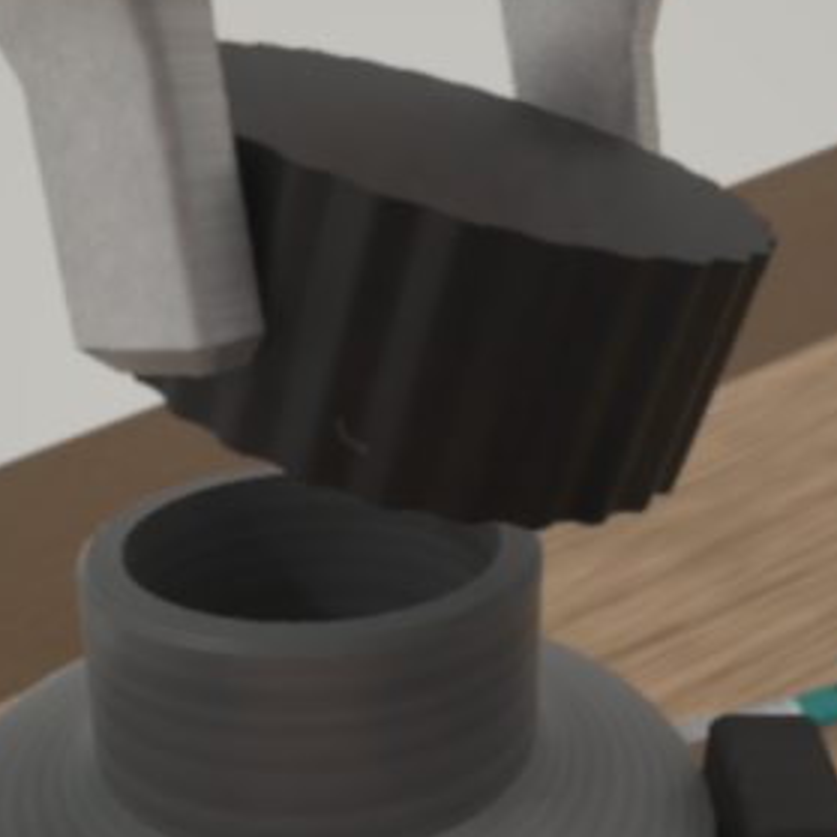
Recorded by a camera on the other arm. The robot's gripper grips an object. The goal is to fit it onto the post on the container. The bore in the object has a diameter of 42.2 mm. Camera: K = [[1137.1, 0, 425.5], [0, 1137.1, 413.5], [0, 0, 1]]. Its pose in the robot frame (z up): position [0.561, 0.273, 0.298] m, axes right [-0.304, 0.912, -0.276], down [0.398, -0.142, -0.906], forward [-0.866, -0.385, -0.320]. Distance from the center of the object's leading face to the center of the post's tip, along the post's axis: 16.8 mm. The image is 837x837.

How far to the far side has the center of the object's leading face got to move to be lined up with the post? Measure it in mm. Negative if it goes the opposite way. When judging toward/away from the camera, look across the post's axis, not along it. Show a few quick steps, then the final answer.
Leading end at [405, 365], post at [313, 535]
Gap along the axis ≈ 16.8 mm
Pushed straight on, it lands at [406, 552]
Its miss has a component of 19.9 px to the near side
Scale that way ≈ 4.56 px/mm
Offset = 19.9 / 4.56 = 4.4 mm
Answer: 4.4
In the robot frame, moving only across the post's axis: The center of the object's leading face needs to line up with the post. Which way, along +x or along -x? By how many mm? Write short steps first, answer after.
Move right ≈ -8.1 mm, along [-0.36, 0.89, -0.28]
Move to the far side ≈ 4.4 mm, along [-0.92, -0.38, -0.02]
x: -8.1 × -0.36 + 4.4 × -0.92 = -1.1 mm
Answer: 1.1 mm -x
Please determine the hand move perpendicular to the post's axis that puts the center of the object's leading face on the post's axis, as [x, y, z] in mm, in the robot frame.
[-1.1, -8.9, 2.2]
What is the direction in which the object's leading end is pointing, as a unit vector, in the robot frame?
[0.07, -0.52, -0.85]
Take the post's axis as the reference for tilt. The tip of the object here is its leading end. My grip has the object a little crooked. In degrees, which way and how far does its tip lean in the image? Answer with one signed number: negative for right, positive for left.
15°
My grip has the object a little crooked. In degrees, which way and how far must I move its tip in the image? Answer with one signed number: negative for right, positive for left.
-15°
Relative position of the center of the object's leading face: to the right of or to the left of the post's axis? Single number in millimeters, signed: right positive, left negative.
8.1
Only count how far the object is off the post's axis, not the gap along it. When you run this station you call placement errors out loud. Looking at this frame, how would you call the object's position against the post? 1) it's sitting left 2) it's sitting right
2
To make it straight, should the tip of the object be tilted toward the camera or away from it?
The tip should be tilted 10° toward the camera.
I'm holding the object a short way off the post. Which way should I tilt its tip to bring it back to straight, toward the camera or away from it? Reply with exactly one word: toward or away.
toward
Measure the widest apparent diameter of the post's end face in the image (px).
447
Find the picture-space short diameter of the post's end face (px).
178
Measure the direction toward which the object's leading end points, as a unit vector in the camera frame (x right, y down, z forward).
[-0.26, 0.87, 0.42]
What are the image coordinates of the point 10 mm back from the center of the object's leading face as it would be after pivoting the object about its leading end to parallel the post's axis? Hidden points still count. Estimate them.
[404, 243]
